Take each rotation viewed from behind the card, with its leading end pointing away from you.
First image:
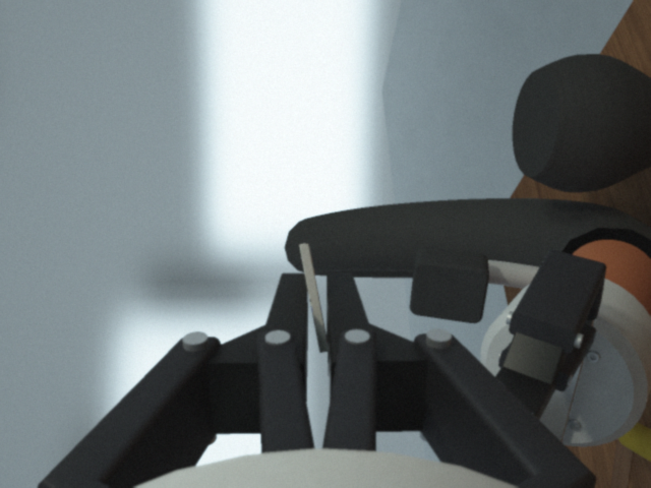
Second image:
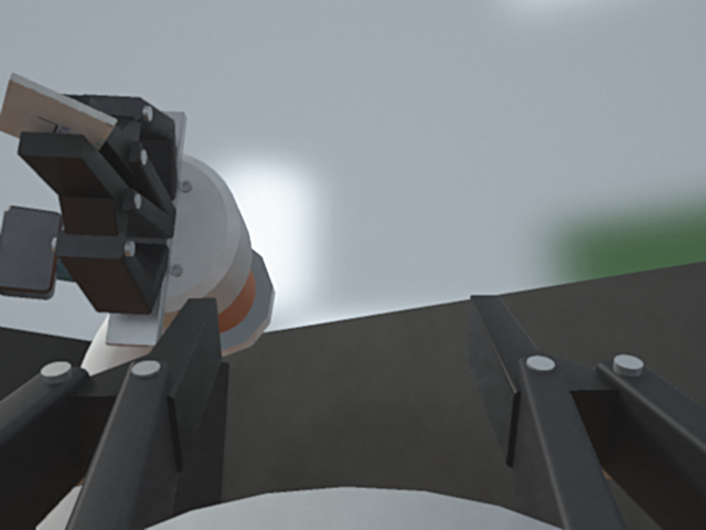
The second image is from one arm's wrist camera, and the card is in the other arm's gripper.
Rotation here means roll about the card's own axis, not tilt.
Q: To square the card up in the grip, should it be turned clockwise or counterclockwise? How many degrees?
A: clockwise, 10°
